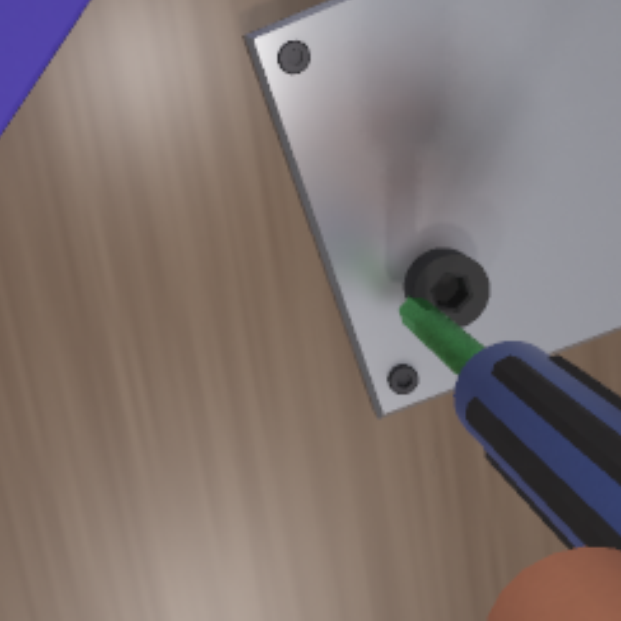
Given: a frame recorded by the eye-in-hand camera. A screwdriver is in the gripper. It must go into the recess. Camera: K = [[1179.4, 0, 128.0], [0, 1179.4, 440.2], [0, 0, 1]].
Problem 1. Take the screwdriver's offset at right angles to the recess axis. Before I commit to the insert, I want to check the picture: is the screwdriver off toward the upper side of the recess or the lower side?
It's off toward the lower side in the picture.
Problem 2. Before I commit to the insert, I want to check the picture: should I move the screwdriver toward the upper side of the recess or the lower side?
Move it toward the upper side in the picture.
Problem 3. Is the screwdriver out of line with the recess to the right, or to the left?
left
